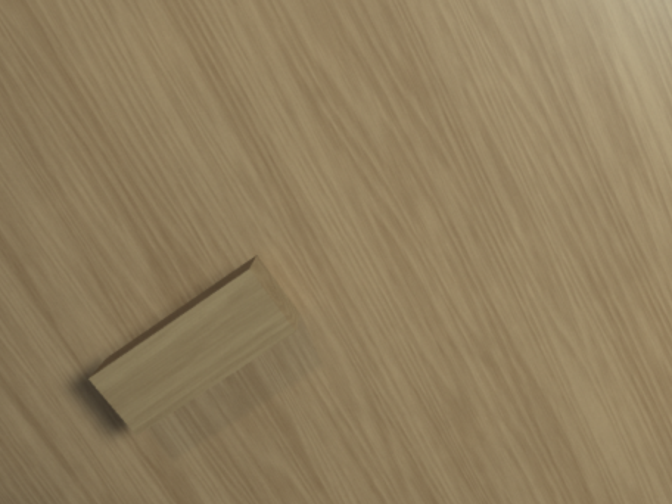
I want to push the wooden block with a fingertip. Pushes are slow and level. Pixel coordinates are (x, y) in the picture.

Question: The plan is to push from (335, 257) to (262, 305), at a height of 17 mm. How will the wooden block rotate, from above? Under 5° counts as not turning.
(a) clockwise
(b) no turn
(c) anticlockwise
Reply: b

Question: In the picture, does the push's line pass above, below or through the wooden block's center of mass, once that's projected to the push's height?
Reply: Through it

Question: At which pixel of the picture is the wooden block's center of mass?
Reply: (196, 345)

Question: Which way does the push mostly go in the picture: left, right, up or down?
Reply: left
